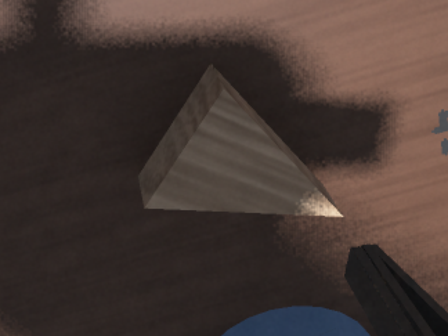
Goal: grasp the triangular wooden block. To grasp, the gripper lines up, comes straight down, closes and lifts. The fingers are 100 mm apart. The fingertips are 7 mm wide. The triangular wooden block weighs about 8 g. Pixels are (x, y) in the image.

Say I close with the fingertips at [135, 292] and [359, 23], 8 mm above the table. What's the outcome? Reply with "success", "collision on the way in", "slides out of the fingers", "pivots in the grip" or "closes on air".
success
